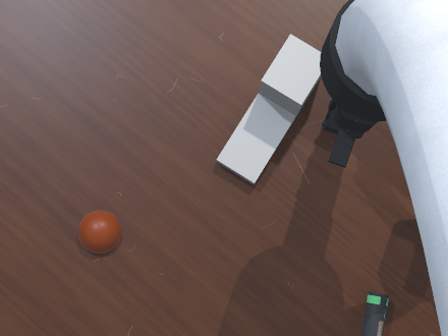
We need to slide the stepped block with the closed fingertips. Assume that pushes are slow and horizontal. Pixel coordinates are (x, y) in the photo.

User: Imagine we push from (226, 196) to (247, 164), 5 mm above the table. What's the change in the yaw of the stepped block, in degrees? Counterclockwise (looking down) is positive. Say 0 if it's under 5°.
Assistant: 0
